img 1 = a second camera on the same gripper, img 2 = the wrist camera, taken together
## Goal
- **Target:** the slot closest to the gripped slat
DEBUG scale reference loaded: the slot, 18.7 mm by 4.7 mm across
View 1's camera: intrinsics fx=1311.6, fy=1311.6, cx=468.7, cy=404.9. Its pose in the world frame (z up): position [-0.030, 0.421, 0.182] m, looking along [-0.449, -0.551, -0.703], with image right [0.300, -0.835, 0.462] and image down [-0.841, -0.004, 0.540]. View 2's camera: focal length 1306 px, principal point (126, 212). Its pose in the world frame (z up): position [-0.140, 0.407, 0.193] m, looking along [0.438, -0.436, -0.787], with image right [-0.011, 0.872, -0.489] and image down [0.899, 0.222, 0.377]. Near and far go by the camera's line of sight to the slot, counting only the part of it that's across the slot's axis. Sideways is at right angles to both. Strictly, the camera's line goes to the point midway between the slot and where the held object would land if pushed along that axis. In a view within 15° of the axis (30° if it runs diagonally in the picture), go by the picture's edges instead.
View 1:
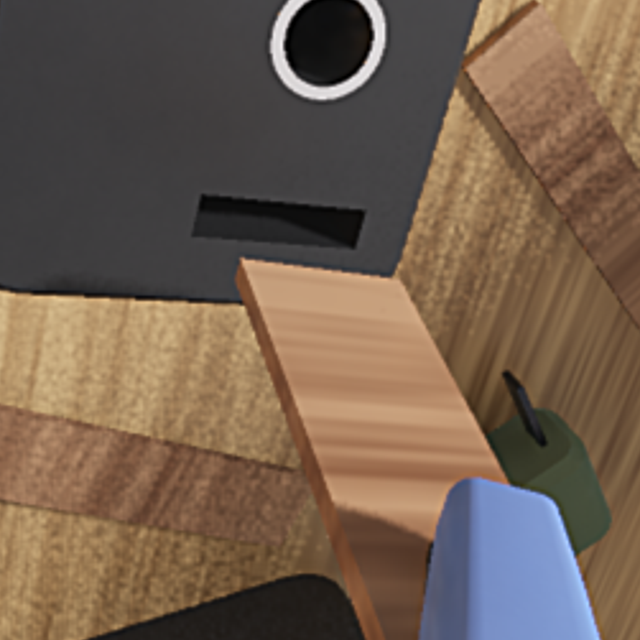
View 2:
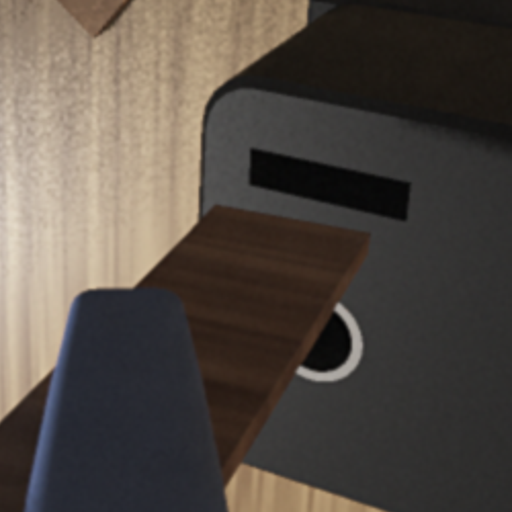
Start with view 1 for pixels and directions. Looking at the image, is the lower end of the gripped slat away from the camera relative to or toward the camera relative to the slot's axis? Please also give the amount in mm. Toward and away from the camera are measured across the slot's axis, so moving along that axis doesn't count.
toward, 1 mm
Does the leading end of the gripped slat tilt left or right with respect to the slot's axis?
right
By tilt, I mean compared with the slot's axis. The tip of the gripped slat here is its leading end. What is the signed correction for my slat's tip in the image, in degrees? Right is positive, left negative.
-9°
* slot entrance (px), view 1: (281, 223)
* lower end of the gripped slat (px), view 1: (319, 278)
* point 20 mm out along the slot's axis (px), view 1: (359, 318)
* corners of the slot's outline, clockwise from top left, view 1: (200, 193), (366, 210), (355, 249), (191, 236)
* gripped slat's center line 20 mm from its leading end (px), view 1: (375, 404)
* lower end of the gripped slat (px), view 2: (290, 228)
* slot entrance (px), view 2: (326, 183)
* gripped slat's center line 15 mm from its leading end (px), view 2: (248, 282)
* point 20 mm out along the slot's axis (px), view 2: (251, 257)
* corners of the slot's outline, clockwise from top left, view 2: (250, 147), (411, 182), (406, 222), (248, 185)
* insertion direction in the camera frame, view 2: [0.49, -0.38, 0.79]
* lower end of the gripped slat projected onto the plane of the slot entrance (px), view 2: (334, 185)
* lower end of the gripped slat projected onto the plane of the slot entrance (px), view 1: (273, 222)
